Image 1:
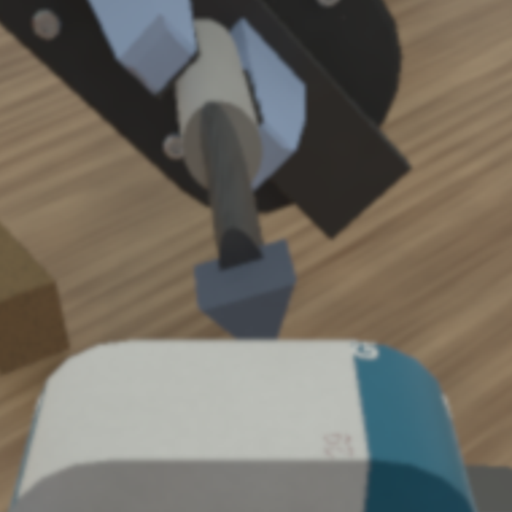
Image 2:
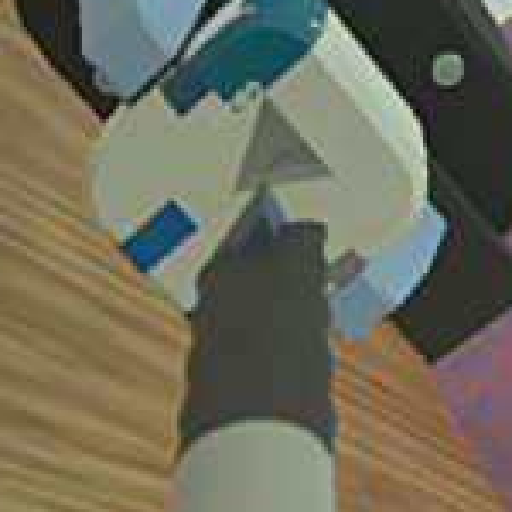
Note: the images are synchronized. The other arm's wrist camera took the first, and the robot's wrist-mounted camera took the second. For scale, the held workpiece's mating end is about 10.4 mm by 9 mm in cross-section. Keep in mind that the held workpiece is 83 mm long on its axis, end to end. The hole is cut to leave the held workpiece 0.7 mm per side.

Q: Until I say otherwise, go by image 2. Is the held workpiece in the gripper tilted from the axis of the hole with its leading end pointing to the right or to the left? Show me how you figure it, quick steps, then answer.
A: Leading end at (262, 229)
30 mm back along its center line: (255, 378)
If it were straight, that would be at (235, 357)
The difference has a component of 24.0 px to the right
At about 11.52 px/mm, that's 24.0 / 11.52 = 2.1 mm
Its tail end leans asin(2.1 / 30) = 4° that way, so its leading end points to the left
So: Left
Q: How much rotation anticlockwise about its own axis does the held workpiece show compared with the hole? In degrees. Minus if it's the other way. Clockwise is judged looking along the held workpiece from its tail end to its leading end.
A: -16
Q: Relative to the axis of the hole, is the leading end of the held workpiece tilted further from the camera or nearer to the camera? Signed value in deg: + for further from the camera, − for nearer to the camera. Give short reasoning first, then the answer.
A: Leading end at (262, 229)
30 mm back along its center line: (255, 378)
If it were straight, that would be at (235, 357)
The difference has a component of 16.8 px further from the camera
At about 10.3 px/mm, that's 16.8 / 10.3 = 1.6 mm
Its tail end leans asin(1.6 / 30) = 3° that way, so its leading end points nearer to the camera
So: -3
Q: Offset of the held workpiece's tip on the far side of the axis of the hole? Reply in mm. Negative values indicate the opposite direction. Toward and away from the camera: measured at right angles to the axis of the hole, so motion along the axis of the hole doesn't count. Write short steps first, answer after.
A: Image 2: leading end at (262, 229), hole at (277, 155)
Image 1: leading end at (255, 320), hole at (261, 459)
Let g be the gap along the axis, d the offset away from image 2's camera, and s the offset to the right in image 2
s ≈ 0.1 mm
In image 2 it looks 7.6 mm out along the axis: 0.31 g + 0.95 d = 7.6
In image 1 it looks 14.2 mm out along the axis: 0.63 g - 0.61 d + 0.49 s = 14.2
Solving: g = 23.0 mm, d = 0.5 mm
So: 0.5
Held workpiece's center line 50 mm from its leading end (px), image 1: (220, 136)
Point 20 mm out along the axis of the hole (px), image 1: (258, 334)
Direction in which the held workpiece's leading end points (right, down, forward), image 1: [0.09, 0.64, -0.76]
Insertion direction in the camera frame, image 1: [0.00, 0.64, -0.76]
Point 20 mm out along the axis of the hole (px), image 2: (264, 215)
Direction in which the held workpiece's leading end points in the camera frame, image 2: [0.01, -0.63, 0.78]
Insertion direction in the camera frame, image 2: [0.07, -0.57, 0.82]
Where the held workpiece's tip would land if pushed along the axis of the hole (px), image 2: (276, 158)
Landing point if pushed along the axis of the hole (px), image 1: (257, 462)
